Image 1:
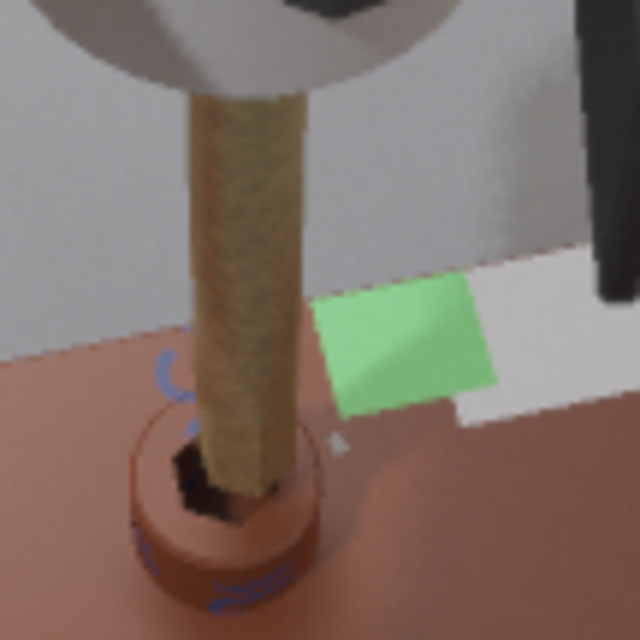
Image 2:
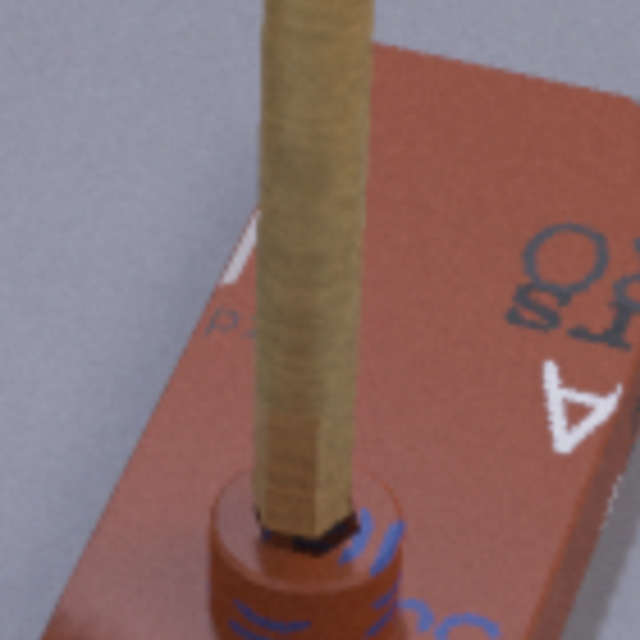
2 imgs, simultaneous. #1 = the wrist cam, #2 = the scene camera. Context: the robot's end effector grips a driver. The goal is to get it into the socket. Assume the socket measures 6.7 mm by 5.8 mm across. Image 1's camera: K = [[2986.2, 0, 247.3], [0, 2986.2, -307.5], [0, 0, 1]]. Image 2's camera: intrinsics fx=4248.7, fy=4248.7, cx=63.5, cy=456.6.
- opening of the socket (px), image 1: (225, 473)
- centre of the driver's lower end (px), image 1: (246, 454)
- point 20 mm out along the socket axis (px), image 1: (223, 317)
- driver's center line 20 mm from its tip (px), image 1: (246, 295)
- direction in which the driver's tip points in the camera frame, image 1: [0.00, 0.62, 0.78]
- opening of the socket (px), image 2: (306, 518)
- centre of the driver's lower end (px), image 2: (300, 507)
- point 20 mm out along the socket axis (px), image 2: (316, 264)
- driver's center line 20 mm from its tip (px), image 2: (309, 250)
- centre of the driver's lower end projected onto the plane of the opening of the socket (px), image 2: (299, 532)
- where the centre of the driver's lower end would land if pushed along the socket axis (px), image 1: (246, 469)
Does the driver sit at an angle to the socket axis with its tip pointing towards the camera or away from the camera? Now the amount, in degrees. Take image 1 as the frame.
0 deg
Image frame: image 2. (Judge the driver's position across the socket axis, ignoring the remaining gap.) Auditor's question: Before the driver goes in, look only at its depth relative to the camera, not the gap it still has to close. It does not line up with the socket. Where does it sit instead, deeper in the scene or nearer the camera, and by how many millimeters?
Nearer the camera, 1.2 mm
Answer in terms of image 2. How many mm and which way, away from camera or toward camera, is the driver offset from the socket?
1.2 mm toward the camera.
